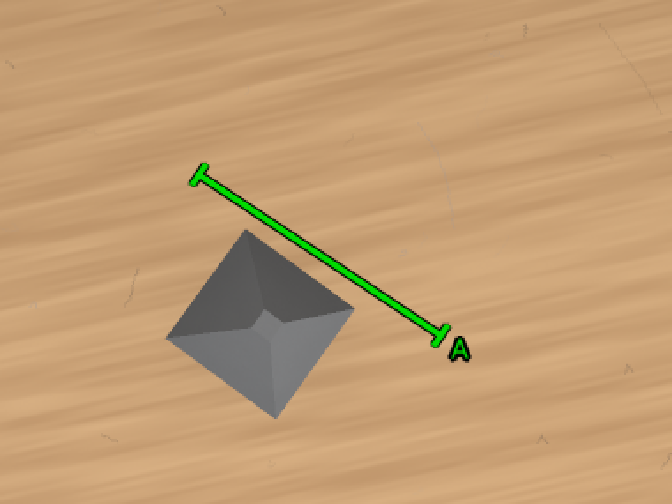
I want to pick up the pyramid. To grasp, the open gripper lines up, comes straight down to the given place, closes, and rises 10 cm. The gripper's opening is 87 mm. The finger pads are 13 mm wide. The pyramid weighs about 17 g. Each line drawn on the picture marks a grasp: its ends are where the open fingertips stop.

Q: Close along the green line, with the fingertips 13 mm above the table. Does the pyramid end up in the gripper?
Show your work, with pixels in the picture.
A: Open fingertips: (198, 174) and (440, 335)
Way in: clear.
Between the pads: nothing. They close 8 mm to the side of it.
Answer: No.
